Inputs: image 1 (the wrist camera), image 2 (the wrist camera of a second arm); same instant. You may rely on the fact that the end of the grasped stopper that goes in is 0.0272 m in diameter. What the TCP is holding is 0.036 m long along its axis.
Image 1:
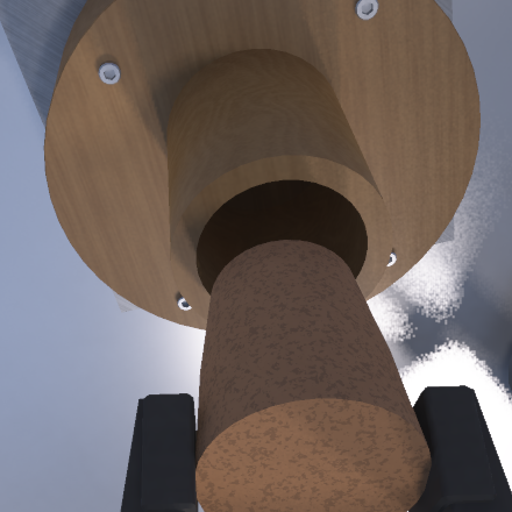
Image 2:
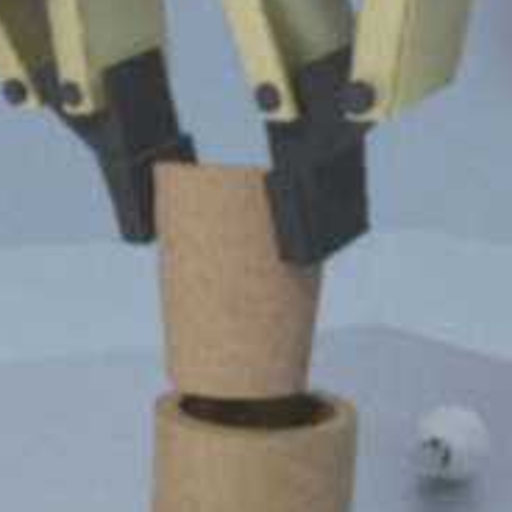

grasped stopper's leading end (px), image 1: (283,301)
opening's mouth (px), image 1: (281,255)
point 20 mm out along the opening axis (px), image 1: (301,339)
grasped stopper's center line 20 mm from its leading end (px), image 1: (297,390)
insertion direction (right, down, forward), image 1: [-0.06, -0.66, 0.75]
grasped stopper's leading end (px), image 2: (237,382)
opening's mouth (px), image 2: (256,407)
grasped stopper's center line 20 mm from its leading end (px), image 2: (241,264)
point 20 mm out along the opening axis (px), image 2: (262,293)
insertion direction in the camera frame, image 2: [-0.06, 0.96, 0.26]
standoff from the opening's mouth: 5.2 mm
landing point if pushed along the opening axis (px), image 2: (235,412)
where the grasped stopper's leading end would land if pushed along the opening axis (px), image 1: (279,281)
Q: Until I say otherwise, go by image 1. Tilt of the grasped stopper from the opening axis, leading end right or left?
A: right
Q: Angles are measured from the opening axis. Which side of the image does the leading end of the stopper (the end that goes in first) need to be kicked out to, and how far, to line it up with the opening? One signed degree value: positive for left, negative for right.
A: 1.9°
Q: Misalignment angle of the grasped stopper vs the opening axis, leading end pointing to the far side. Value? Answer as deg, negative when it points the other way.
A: 1.9
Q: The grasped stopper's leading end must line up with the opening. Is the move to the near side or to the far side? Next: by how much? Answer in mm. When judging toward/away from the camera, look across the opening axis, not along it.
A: 5.0 mm to the near side
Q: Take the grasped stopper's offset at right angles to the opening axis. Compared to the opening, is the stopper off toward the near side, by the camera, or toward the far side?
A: Toward the far side, 5.0 mm.
